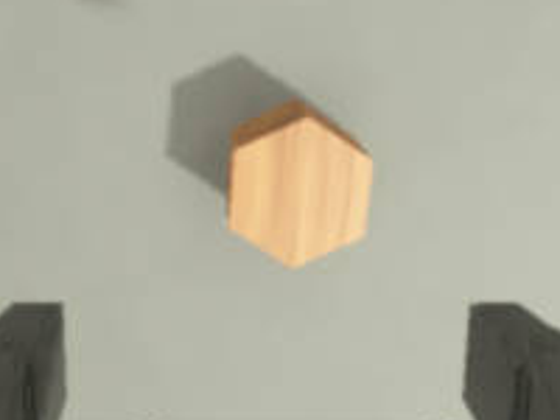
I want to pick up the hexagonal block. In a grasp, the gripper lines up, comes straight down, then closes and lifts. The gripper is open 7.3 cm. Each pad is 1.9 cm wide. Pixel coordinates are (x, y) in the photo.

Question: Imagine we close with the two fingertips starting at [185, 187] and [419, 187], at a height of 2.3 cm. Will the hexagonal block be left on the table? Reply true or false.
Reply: false
